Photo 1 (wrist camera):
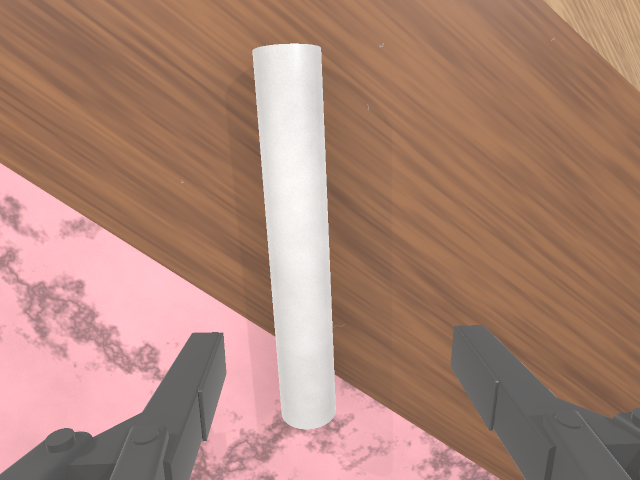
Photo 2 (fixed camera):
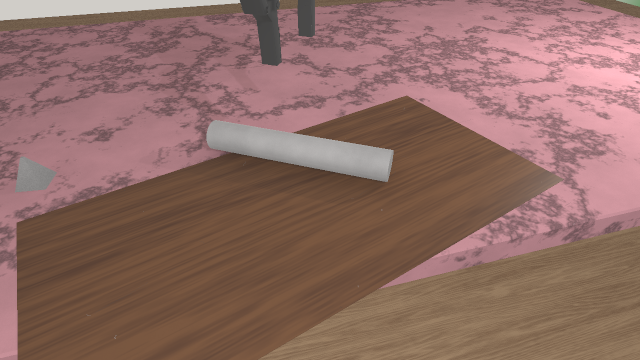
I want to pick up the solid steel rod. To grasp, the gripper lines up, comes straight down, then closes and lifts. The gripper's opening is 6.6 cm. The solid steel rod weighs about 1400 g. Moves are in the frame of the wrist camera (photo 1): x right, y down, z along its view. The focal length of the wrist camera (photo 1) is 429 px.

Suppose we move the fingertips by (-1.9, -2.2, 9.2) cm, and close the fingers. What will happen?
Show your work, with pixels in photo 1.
Open fingertips: (227, 260) and (358, 257)
Their height above the table: 3.7 cm
Way in: clear.
Between the pads: nothing. They close 0.4 cm short of it.
Answer: The fingers miss it, and close on air.

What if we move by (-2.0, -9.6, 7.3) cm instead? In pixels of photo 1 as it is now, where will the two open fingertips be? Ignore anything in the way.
(217, 100) and (360, 99)

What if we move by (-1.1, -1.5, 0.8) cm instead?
(193, 296) and (408, 291)

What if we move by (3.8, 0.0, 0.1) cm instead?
(357, 351) and (578, 345)

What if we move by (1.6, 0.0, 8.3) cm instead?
(295, 307) and (431, 304)

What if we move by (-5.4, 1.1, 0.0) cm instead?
(38, 390) and (268, 382)

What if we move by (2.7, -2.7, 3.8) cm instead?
(318, 255) and (490, 252)

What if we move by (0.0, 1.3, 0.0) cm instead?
(225, 398) and (451, 391)
